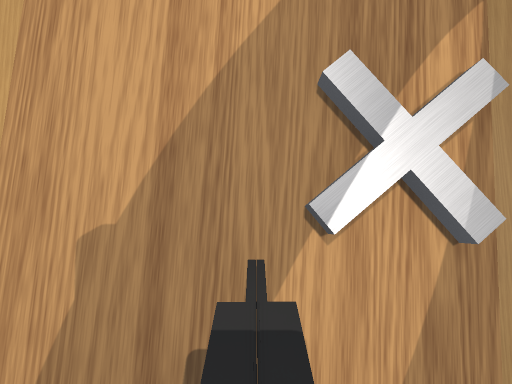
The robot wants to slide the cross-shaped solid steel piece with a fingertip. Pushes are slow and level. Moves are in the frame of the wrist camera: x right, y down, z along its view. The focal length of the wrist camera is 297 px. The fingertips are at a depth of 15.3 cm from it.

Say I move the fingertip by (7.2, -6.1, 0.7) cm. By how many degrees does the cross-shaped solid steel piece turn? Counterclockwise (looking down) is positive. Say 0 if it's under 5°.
0
